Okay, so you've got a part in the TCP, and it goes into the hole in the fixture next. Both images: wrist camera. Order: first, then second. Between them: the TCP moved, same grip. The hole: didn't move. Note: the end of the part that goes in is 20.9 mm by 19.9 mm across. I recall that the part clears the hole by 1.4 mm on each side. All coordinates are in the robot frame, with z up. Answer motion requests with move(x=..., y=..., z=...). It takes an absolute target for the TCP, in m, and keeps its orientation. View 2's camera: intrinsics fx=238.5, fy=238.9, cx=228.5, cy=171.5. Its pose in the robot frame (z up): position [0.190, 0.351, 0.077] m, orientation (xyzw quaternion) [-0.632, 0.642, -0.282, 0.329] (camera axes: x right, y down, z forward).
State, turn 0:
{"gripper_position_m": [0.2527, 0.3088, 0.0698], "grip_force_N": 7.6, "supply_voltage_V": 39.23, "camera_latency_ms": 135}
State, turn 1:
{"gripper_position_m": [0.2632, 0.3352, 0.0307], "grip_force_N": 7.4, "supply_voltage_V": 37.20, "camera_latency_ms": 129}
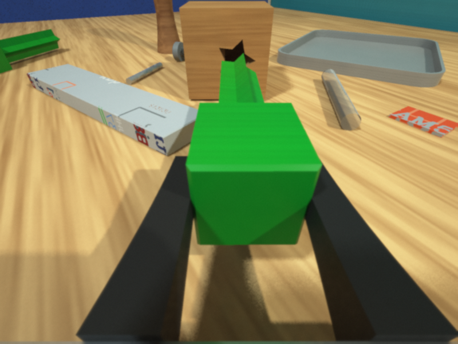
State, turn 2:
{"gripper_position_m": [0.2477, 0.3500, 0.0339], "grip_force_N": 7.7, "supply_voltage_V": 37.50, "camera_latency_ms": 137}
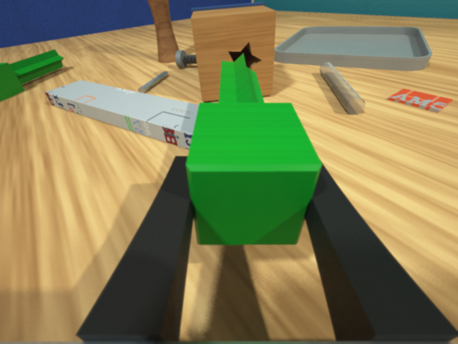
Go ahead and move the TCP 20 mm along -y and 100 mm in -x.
move(x=0.1477, y=0.3300, z=0.0339)
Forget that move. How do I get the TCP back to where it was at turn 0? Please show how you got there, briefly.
Now at [0.2477, 0.3500, 0.0339]
Move by [0.0050, -0.0412, 0.0359]
x: 0.2477 + 0.0050 = 0.2527
y: 0.3500 - 0.0412 = 0.3088
z: 0.0339 + 0.0359 = 0.0698
Answer: move(x=0.2527, y=0.3088, z=0.0698)
